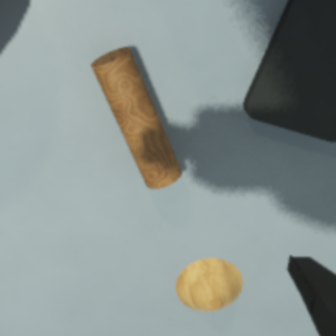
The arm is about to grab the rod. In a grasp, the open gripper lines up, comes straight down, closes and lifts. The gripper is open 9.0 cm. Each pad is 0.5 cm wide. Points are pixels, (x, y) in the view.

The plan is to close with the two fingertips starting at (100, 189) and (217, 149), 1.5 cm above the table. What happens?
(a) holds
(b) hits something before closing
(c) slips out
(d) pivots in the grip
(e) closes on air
a
